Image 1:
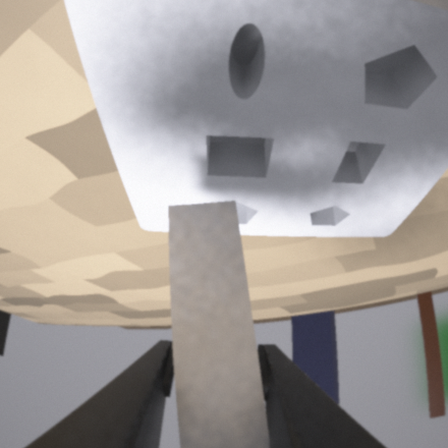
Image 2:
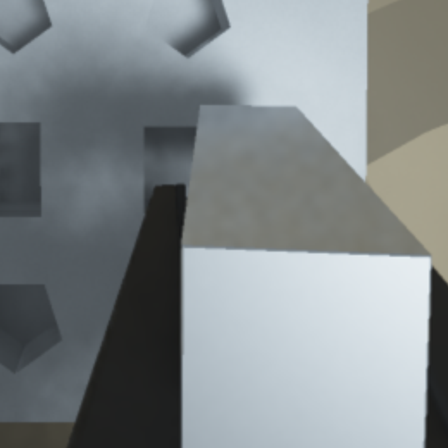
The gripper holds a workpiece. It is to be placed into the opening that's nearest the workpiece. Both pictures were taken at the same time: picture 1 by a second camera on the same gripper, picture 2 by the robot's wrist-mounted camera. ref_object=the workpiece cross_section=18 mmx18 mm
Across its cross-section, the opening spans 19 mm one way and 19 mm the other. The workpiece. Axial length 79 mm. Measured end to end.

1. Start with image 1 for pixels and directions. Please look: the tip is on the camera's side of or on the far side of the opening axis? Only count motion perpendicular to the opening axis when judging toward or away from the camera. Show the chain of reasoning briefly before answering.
Tip at [202, 220], opening at [238, 158]
Gap along the axis ≈ 18.0 mm
Pushed straight in, it lands at [206, 170]
Its miss has a component of 13.4 px away from the camera
Scale that way ≈ 2.0 px/mm
Offset = 13.4 / 2.0 = 6.7 mm
So: far side
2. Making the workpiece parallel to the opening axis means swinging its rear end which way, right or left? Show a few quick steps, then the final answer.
Tip at [202, 220]
50 mm back along its center line: [219, 402]
If it were straight, that would be at [192, 402]
The difference has a component of 27.9 px right
At about 4.29 px/mm, that's 27.9 / 4.29 = 6.5 mm
Its rear end leans asin(6.5 / 50) = 7° that way, so its tip points left
So: left
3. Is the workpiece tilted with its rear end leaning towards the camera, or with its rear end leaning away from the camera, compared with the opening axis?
towards
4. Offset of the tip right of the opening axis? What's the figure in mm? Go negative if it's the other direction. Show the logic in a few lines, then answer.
Tip at [202, 220], opening at [238, 158]
Gap along the axis ≈ 18.0 mm
Pushed straight in, it lands at [206, 170]
Its miss has a component of 31.4 px left
Scale that way ≈ 3.26 px/mm
Offset = 31.4 / 3.26 = 9.6 mm
So: -9.6
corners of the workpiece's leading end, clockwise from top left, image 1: [168, 205], [235, 200], [232, 233], [174, 237]
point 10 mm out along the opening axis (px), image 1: [238, 185]
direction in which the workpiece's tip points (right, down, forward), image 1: [-0.10, -0.80, 0.58]
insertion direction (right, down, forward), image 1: [0.03, -0.84, 0.54]
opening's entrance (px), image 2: [187, 170]
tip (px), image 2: [247, 152]
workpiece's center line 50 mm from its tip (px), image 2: [269, 239]
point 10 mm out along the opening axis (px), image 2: [192, 178]
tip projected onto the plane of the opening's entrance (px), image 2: [232, 139]
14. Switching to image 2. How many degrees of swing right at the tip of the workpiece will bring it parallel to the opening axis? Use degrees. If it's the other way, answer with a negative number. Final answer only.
-8
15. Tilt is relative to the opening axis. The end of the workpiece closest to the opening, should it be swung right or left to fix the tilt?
It should be swung left.
